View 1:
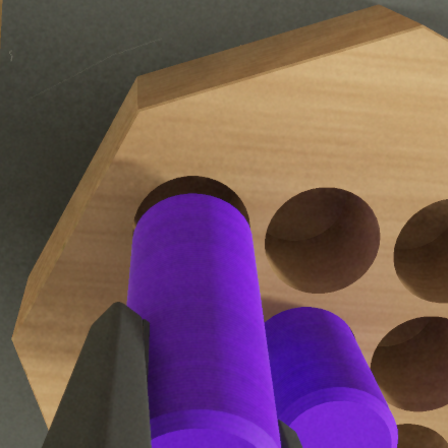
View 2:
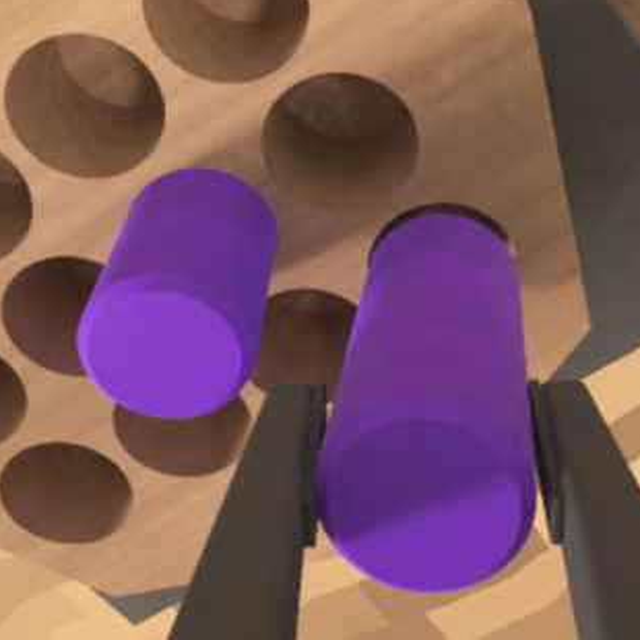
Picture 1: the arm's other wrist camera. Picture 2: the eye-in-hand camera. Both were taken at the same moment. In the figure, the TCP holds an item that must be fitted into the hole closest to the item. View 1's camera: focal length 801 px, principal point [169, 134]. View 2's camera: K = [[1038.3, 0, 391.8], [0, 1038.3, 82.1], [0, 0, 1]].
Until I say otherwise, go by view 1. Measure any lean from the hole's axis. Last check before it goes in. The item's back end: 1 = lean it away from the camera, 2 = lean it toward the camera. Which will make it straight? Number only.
2
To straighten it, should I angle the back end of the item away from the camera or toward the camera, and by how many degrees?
Toward the camera, 10.3 degrees
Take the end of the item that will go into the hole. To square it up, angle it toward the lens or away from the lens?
Away from the lens
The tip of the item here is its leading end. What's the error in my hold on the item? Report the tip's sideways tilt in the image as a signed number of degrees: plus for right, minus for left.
4.7°
